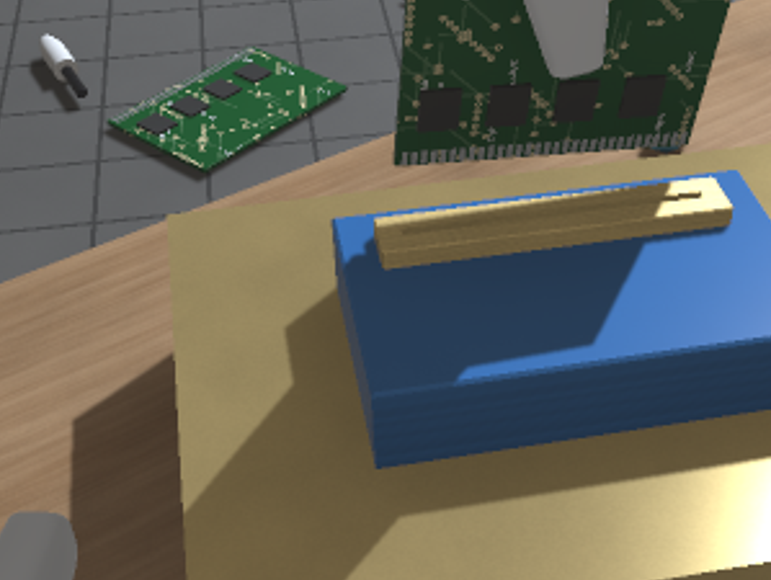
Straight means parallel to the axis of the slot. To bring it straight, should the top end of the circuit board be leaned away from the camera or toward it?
Lean it 9.6 degrees away from the camera.
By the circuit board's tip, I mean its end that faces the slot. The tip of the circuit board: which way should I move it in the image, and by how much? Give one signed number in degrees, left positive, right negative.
-6.4°
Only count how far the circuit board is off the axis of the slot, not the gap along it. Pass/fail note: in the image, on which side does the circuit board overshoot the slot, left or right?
Left
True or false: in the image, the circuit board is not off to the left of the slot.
False
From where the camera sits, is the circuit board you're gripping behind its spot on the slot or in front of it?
Behind
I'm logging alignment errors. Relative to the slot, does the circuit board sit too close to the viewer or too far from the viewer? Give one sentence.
It sits too far from the viewer.
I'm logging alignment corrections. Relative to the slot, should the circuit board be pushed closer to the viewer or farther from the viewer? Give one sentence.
It should be pushed closer to the viewer.
